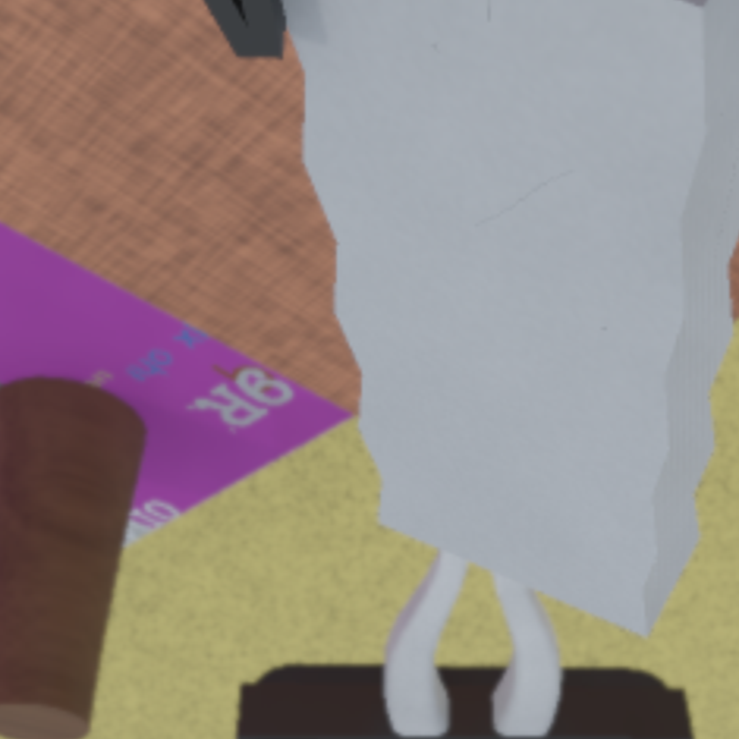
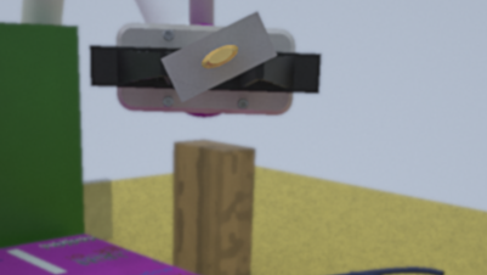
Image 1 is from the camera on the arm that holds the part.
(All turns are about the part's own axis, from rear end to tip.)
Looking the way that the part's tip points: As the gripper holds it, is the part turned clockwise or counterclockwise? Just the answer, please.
Clockwise
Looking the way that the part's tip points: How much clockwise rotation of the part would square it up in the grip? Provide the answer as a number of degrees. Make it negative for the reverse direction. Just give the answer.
-27.2
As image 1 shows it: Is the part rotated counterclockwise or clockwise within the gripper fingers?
Clockwise
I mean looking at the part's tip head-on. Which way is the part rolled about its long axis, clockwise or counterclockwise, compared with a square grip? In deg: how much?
Counterclockwise, 27.2 deg
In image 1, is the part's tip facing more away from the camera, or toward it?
Away
